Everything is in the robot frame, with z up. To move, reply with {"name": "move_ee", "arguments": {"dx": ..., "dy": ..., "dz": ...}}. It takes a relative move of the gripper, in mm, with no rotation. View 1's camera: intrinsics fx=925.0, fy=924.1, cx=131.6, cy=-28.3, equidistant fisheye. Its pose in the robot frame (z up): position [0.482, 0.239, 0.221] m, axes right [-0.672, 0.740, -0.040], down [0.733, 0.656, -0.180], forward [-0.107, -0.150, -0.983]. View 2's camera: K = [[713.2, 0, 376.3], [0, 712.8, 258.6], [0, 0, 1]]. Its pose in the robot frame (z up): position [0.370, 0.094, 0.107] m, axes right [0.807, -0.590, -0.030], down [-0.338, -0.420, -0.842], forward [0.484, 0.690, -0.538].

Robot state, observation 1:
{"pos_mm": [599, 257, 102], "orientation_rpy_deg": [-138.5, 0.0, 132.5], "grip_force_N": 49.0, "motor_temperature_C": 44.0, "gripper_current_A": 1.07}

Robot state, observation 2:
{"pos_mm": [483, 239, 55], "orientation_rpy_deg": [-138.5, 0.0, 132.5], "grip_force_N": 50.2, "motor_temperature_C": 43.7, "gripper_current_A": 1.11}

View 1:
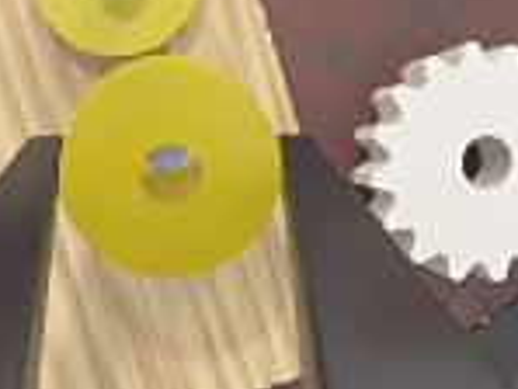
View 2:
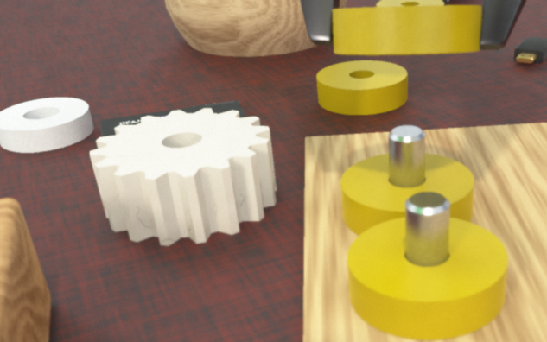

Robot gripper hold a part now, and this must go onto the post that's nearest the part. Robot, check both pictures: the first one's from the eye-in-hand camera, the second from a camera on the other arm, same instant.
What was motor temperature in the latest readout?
43.7 C

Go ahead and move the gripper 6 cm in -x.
{"name": "move_ee", "arguments": {"dx": -60, "dy": 0, "dz": 0}}

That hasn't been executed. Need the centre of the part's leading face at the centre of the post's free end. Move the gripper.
{"name": "move_ee", "arguments": {"dx": -1, "dy": -1, "dz": -21}}
